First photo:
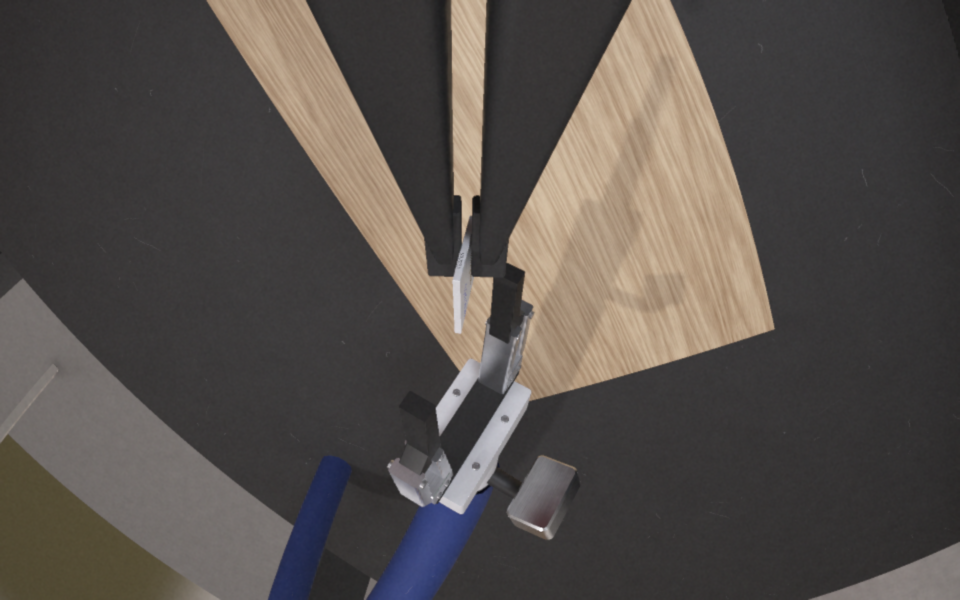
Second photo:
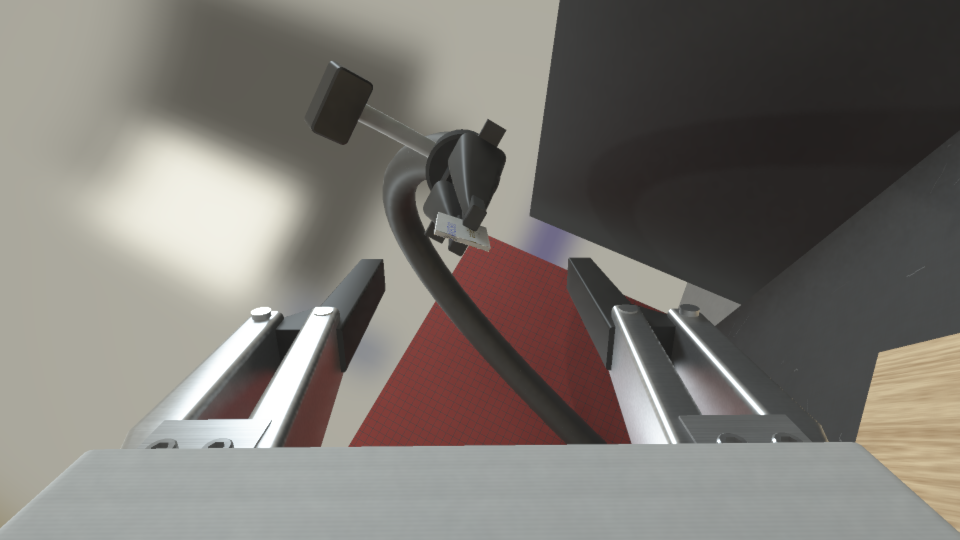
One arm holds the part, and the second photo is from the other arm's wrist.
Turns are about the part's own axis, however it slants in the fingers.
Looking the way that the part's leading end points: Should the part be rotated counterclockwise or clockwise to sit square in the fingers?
counterclockwise
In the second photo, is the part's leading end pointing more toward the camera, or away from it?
toward
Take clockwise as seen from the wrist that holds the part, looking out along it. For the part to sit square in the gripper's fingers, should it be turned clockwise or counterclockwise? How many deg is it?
10 deg counterclockwise
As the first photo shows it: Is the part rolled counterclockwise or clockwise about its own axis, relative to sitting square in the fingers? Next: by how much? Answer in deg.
10 deg clockwise
